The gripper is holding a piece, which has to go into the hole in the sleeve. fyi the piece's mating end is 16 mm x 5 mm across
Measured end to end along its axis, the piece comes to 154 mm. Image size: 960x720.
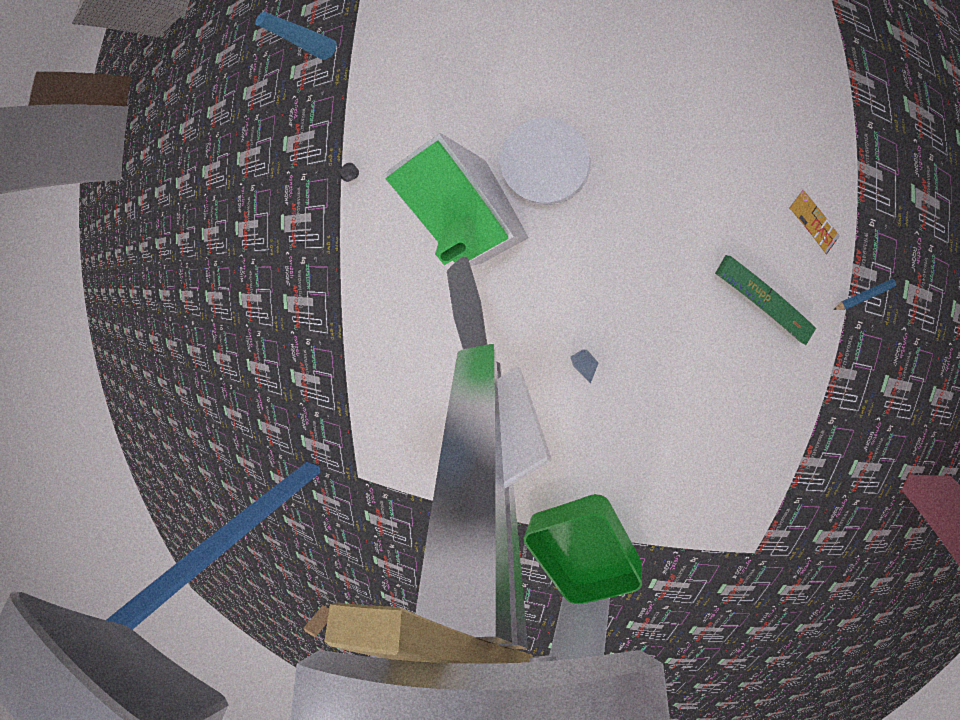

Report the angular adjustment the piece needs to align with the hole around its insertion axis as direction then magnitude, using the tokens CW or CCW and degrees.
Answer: CW 7
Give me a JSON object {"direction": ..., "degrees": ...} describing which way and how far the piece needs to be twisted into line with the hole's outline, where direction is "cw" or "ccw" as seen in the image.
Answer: {"direction": "cw", "degrees": 7}
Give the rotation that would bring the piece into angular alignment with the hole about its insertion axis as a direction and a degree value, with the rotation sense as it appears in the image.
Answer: clockwise 7 deg
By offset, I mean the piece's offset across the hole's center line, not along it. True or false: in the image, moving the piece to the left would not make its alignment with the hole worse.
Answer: True
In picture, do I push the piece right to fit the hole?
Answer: No
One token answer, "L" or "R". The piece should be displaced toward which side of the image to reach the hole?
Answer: L
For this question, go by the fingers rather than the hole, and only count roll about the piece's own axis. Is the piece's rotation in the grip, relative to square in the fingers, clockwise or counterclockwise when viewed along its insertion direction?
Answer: Counterclockwise
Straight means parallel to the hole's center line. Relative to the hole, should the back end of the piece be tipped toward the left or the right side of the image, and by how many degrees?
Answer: Toward the left side, 9 degrees
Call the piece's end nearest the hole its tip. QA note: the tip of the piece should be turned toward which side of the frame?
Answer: Right
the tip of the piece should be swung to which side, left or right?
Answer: right
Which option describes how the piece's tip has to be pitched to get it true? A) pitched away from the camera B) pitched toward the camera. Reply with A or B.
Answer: B
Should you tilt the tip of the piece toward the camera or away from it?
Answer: toward
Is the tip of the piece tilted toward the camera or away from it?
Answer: away
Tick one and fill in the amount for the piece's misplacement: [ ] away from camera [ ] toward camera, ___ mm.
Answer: Away from camera, 5.3 mm
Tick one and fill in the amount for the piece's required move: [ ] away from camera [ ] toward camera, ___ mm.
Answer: Toward camera, 5.3 mm
